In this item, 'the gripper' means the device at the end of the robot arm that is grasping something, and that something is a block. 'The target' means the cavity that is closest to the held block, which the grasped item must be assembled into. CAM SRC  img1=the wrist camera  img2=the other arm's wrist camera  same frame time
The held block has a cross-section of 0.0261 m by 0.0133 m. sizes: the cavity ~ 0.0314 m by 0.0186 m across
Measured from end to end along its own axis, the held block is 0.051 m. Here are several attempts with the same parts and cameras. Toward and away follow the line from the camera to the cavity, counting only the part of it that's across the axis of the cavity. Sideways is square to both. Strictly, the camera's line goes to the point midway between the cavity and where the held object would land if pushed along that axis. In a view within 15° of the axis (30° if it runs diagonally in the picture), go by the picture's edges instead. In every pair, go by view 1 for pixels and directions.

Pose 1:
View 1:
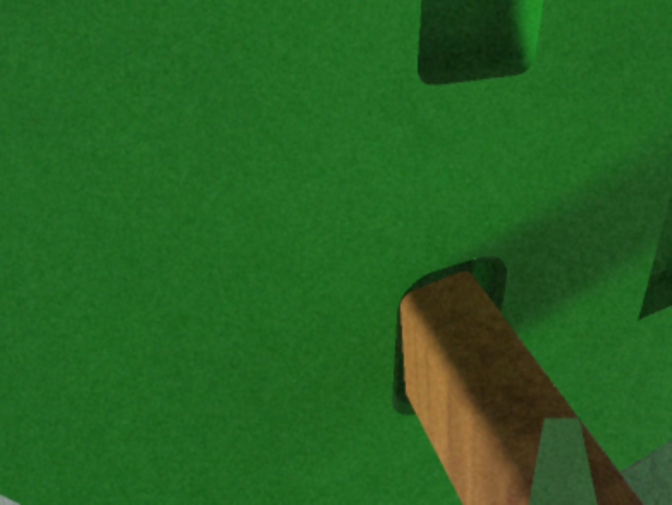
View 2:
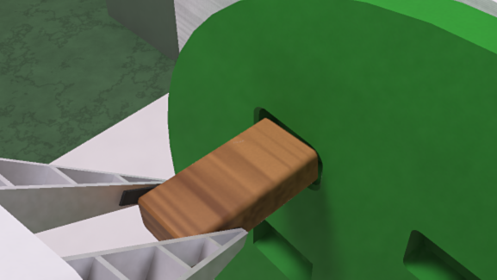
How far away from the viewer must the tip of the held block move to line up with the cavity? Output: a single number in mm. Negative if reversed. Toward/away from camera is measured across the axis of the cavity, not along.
4
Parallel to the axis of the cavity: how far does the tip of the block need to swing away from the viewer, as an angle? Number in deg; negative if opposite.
0
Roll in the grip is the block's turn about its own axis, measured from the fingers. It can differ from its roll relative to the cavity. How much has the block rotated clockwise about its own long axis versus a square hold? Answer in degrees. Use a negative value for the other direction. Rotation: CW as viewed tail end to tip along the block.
0
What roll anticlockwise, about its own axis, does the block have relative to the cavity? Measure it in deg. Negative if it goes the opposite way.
6

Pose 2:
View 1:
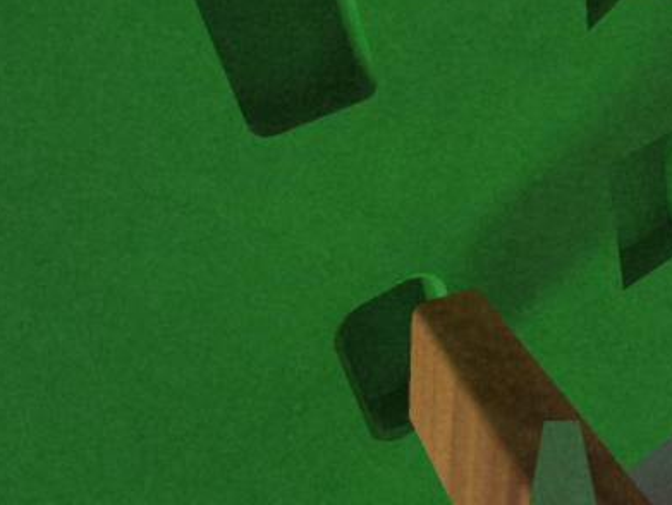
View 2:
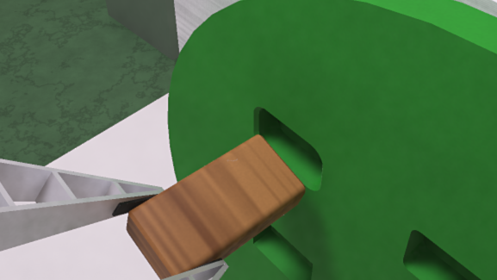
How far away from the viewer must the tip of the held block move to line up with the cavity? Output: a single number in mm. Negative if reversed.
0
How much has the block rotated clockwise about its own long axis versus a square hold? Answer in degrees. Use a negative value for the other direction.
7
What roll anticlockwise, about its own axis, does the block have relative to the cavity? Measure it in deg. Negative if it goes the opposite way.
-16

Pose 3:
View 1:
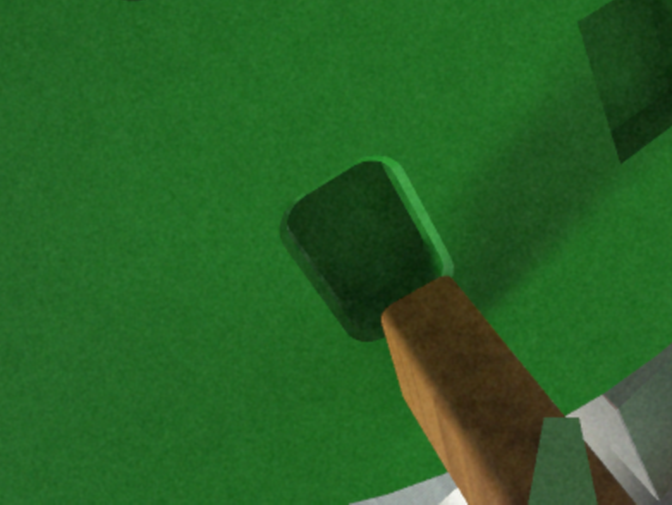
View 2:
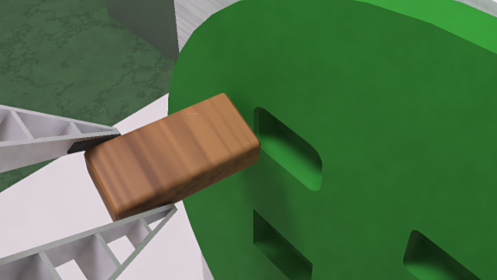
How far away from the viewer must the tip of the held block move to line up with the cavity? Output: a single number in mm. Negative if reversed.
-18
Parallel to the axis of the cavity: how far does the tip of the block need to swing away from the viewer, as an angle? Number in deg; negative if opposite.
9
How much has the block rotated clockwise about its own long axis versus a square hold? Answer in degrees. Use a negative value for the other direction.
-9
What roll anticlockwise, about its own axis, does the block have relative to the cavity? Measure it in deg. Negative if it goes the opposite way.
-11

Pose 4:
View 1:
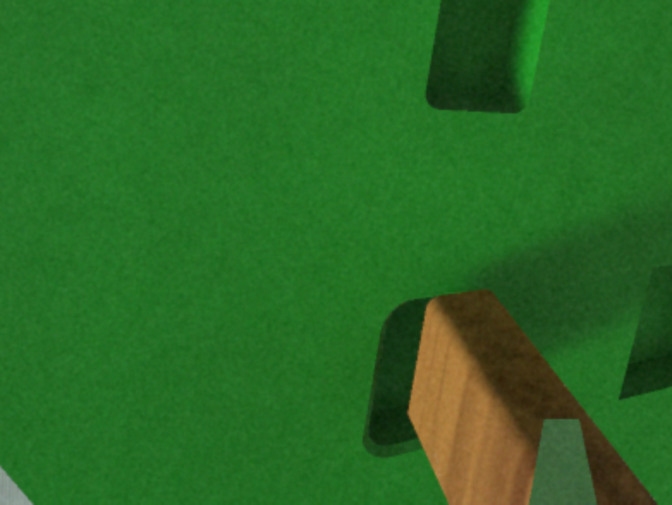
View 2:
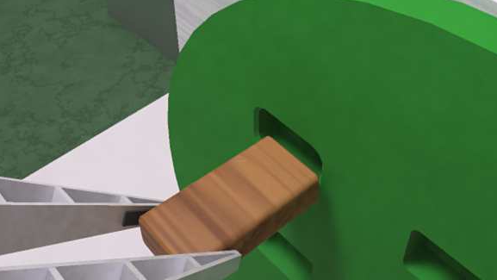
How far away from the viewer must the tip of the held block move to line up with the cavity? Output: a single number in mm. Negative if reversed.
4
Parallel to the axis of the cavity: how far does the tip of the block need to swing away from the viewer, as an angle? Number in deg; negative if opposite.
1
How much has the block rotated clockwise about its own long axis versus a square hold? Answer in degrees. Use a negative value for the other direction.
14
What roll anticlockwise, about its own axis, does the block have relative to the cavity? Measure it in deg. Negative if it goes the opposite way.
1

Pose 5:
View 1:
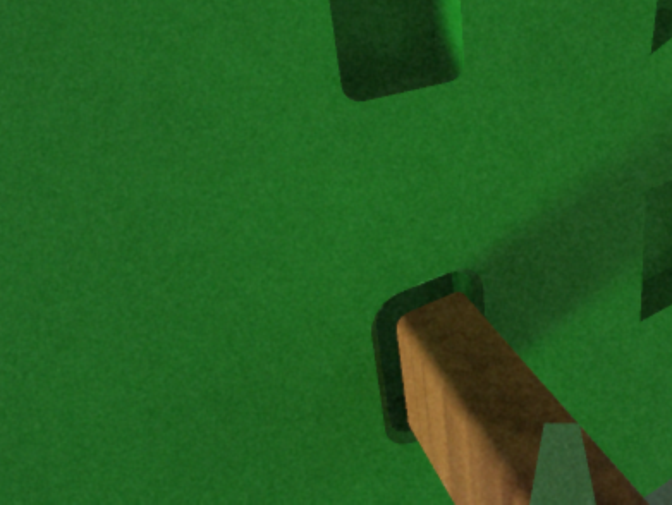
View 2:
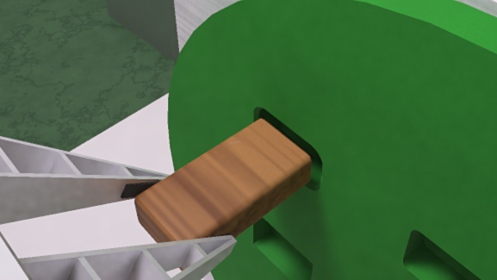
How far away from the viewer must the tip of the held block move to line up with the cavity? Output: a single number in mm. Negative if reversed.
0
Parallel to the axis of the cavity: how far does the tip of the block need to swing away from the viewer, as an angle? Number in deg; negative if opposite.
0
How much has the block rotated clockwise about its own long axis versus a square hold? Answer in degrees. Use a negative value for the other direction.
0
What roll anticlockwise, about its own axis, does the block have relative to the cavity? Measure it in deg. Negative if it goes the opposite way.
0
